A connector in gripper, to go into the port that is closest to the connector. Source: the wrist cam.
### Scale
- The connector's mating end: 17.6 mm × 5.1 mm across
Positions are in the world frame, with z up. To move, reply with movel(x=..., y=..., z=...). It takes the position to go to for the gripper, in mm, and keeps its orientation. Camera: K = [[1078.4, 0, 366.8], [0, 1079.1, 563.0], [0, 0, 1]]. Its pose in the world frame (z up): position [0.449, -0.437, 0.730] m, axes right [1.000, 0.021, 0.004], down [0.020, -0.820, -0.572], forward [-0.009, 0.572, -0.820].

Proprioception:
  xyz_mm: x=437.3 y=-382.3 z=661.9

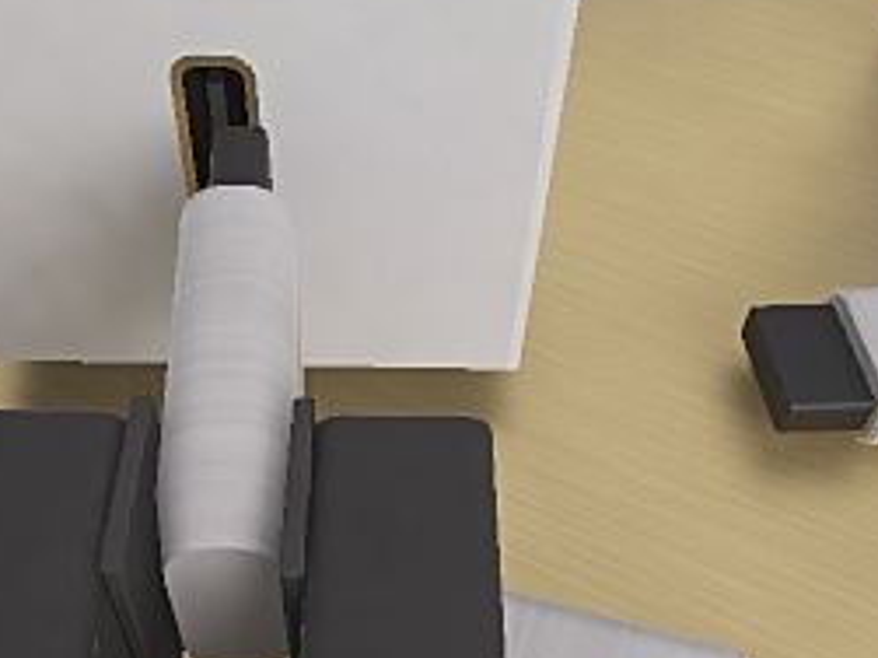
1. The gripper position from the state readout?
x=437.3 y=-382.3 z=661.9
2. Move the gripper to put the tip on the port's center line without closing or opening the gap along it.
movel(x=434.7, y=-382.3, z=664.7)
